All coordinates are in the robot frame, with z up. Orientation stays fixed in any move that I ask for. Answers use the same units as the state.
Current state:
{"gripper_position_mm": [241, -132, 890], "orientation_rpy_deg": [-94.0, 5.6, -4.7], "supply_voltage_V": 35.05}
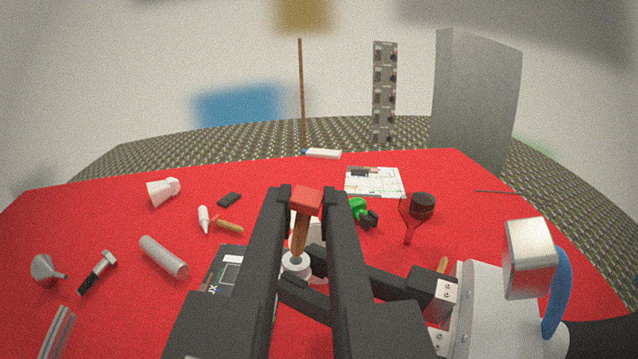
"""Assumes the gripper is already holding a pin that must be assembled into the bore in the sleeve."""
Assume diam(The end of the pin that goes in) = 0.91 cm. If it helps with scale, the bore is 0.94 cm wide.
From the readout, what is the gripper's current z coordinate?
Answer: 890 mm

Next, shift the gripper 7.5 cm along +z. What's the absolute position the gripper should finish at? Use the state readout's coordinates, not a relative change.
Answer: [241, -132, 965]
